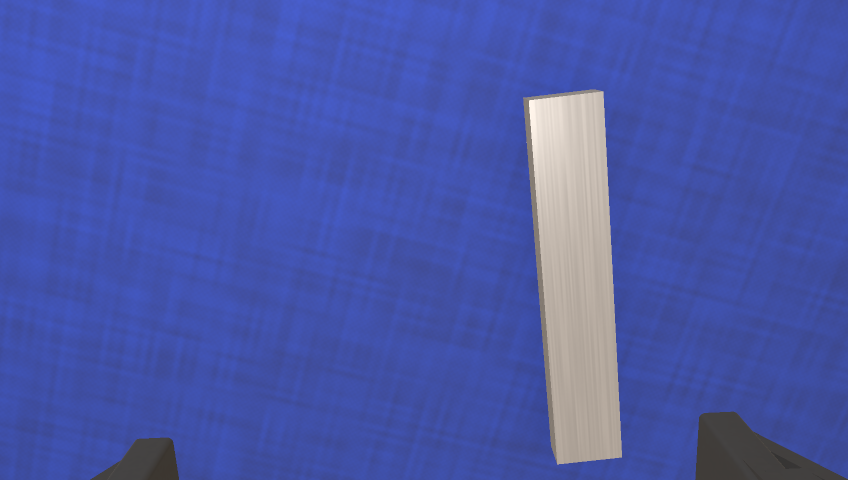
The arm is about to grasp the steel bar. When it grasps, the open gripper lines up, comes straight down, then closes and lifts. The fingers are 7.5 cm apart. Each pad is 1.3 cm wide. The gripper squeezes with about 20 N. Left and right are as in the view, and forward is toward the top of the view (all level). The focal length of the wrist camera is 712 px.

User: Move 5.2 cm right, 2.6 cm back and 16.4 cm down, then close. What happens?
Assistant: It's held firmly, and lifts cleanly.

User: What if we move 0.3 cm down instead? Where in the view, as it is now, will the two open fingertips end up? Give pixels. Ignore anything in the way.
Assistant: (187, 475) and (688, 452)
